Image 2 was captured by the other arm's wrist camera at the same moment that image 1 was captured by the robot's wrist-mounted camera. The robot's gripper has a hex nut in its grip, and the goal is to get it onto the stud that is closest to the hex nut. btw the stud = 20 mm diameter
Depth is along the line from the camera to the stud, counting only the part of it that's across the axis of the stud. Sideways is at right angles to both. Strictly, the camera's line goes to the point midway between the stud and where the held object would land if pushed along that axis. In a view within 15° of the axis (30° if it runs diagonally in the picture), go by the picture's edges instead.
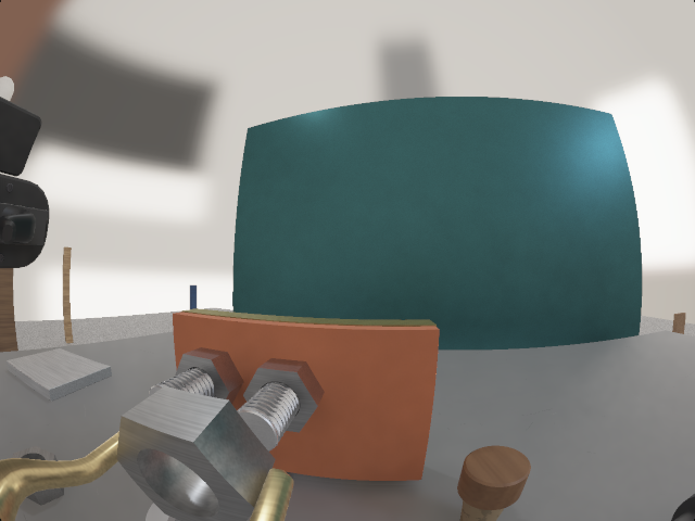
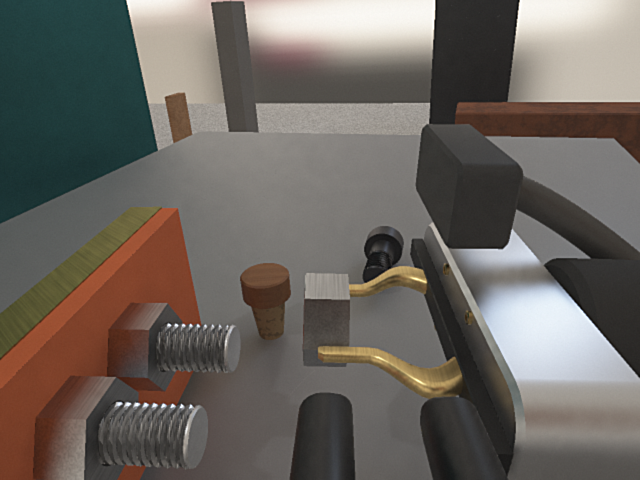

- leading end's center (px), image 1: [207, 445]
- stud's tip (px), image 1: [252, 433]
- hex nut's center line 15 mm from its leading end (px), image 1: [179, 480]
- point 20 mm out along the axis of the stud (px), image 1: [227, 462]
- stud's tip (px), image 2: [234, 348]
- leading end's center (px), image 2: [304, 319]
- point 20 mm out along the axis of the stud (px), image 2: [281, 349]
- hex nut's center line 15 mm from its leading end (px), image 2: [342, 320]
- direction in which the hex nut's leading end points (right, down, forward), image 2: [-1.00, -0.02, 0.00]
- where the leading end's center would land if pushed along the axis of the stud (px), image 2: [231, 318]
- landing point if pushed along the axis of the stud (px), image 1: [253, 401]
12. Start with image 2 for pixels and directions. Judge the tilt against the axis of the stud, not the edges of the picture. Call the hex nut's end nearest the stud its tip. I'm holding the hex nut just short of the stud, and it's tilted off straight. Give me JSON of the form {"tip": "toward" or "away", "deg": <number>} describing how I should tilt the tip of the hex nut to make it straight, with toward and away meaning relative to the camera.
{"tip": "away", "deg": 7}
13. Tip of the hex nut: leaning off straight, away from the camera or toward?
Toward
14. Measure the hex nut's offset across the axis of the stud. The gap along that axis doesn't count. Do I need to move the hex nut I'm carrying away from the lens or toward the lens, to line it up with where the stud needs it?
I need to move it away from the lens.
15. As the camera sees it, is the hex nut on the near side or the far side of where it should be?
the near side
